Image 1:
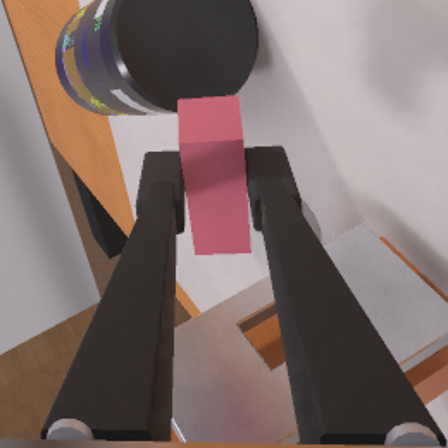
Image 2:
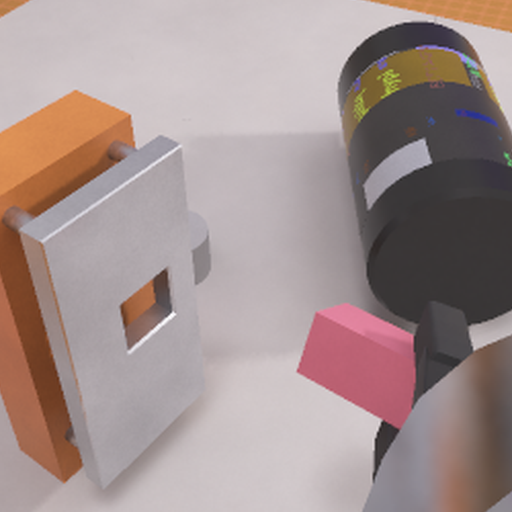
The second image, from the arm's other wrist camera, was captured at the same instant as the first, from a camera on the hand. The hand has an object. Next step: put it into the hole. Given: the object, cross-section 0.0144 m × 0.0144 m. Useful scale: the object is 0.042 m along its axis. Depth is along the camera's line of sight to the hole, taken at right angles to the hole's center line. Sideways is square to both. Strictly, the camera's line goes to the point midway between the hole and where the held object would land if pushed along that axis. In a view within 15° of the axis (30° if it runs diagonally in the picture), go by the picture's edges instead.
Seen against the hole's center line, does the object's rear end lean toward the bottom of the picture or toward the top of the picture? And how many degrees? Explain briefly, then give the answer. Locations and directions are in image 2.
Tip at [322, 336]
20 mm back along its center line: [401, 377]
If it were straight, that would be at [400, 378]
The difference has a component of 1.3 px toward the top of the picture
At about 4.77 px/mm, that's 1.3 / 4.77 = 0.3 mm
Its rear end leans asin(0.3 / 20) = 1° that way, so its tip points toward the bottom of the picture
=> up, 1 degree
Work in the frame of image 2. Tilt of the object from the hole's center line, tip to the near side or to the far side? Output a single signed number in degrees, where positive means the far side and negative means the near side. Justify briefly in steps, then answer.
If it were straight, the object would be seen about 69° from end-on
It's seen about 68° from end-on
Its rear end leans 69 - 68 = 1° to the near side, so its tip points to the far side
=> 1
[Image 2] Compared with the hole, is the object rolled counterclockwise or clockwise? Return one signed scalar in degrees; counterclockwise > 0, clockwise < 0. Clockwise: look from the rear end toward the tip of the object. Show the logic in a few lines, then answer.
Across its tip, its midline runs from [312, 365] to [331, 307]
Matched to the hole, that would run from [322, 358] to [322, 313]
So it's rolled about 31° clockwise
=> -31
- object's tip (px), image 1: [221, 231]
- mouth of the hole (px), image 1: [277, 332]
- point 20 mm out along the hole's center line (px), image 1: [277, 293]
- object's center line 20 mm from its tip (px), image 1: [215, 181]
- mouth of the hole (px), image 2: [149, 309]
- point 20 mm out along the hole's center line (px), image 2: [211, 346]
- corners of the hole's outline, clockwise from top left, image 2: [121, 305], [168, 267], [174, 313], [130, 352]
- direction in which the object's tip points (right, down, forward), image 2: [-0.80, -0.36, 0.48]
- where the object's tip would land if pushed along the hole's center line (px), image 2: [172, 256]
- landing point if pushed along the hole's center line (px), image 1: [227, 323]
